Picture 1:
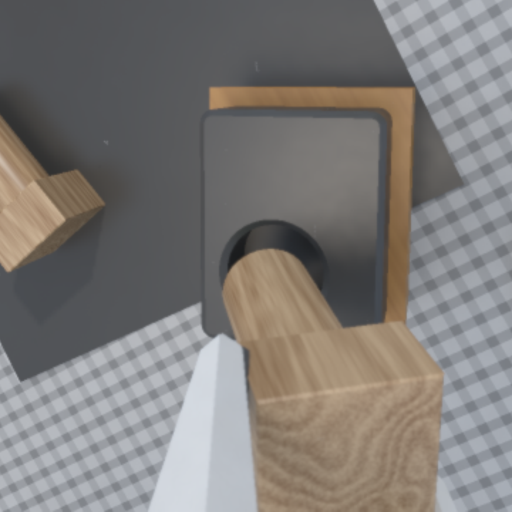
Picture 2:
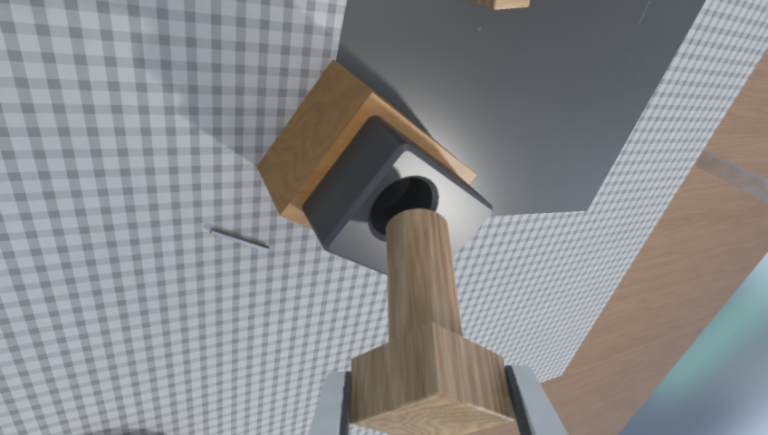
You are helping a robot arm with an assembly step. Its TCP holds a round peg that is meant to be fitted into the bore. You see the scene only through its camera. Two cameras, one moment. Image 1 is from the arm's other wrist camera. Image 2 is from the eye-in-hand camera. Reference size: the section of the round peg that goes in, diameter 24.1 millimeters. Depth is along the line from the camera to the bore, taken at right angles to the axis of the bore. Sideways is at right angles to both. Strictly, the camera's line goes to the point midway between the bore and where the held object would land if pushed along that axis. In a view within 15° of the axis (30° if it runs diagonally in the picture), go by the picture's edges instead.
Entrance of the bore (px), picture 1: (273, 275)
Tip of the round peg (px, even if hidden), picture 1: (265, 288)
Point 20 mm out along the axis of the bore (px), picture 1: (256, 295)
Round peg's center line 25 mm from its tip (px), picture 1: (287, 334)
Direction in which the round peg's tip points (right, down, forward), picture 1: [-0.21, -0.29, 0.94]
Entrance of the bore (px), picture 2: (404, 210)
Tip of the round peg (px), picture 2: (416, 227)
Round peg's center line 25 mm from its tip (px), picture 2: (421, 281)
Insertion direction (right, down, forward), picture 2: [-0.43, -0.55, 0.71]
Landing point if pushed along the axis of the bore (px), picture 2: (403, 210)
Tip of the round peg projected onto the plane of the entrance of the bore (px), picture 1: (274, 276)
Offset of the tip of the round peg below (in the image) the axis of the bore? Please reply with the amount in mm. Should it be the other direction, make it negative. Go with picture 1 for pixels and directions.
0
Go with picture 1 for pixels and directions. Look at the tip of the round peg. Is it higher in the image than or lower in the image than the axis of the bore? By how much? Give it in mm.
0 mm
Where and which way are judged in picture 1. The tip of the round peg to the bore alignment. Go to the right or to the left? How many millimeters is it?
0 mm
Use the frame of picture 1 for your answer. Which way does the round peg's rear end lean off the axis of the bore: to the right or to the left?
Right
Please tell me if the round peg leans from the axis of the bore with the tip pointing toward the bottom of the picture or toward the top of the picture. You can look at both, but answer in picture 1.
Up
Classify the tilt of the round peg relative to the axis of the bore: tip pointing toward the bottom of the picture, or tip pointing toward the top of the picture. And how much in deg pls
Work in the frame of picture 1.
10° up
